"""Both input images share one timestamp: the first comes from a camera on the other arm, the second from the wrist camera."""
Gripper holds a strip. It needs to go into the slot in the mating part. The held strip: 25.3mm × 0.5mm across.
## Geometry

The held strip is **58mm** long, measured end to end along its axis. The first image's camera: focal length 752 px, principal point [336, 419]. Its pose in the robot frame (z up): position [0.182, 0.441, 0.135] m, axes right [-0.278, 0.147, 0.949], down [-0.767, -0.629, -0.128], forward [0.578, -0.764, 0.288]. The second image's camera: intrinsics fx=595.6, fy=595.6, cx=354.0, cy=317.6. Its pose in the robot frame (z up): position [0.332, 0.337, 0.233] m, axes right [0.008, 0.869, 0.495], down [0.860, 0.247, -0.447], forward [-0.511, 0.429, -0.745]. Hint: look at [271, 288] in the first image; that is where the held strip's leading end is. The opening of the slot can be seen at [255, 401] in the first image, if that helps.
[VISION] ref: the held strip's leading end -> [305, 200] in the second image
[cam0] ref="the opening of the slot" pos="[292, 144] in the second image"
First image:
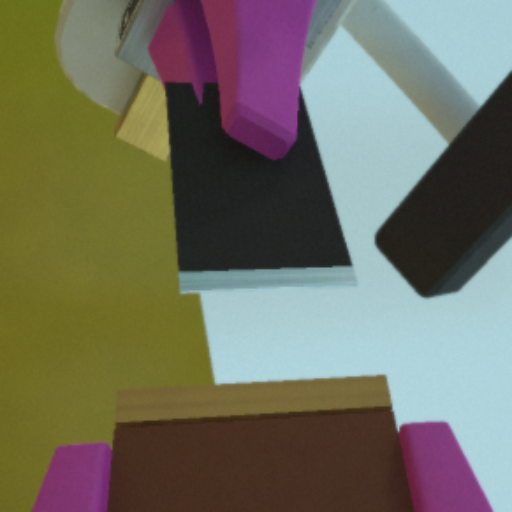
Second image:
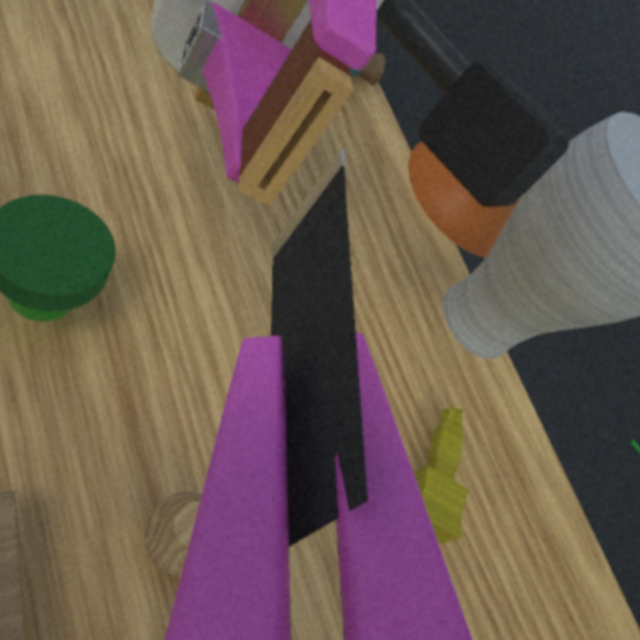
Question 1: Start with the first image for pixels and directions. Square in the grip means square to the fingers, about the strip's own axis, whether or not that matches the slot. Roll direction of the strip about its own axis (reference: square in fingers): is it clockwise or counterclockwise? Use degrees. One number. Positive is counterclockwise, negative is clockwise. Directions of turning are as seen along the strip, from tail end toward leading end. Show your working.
Across its leading end, its midline runs from [184, 292] to [353, 285]
Square in the fingers, that would run from [194, 257] to [338, 316]
So it's rolled about 30° clockwise
Final answer: -30
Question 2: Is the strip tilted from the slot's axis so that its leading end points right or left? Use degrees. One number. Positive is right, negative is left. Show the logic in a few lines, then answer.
Leading end at [271, 288]
30 mm back along its center line: [248, 168]
If it were straight, that would be at [260, 168]
The difference has a component of 11.2 px left
At about 6.03 px/mm, that's 11.2 / 6.03 = 1.9 mm
Its tail end leans asin(1.9 / 30) = 4° that way, so its leading end points right
Final answer: 4
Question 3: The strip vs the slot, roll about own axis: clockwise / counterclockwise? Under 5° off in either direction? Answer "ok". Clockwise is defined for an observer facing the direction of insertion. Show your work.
Across its leading end, its midline runs from [184, 292] to [353, 285]
Matched to the slot, that would run from [185, 296] to [354, 281]
So it's rolled about 3° counterclockwise
Final answer: ok
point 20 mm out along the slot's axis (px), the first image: [248, 293]
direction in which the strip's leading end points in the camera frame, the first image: [0.18, 0.77, -0.61]
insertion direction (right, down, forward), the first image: [0.11, 0.78, -0.62]
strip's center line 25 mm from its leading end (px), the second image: [306, 313]
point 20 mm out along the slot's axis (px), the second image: [295, 209]
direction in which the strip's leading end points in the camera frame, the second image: [-0.06, -0.81, 0.59]
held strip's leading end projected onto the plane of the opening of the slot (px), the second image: [301, 133]
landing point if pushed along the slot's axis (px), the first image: [280, 399]
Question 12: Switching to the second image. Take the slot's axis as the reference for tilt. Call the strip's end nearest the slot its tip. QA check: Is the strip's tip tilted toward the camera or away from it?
The tip is tilted 3° toward the camera.
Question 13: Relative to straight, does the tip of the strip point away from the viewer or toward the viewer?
toward
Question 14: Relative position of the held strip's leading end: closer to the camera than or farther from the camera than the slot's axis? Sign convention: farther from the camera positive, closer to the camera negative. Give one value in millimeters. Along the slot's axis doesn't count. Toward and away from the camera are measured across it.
-2.6
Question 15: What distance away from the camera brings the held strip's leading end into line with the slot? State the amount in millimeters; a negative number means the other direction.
2.6
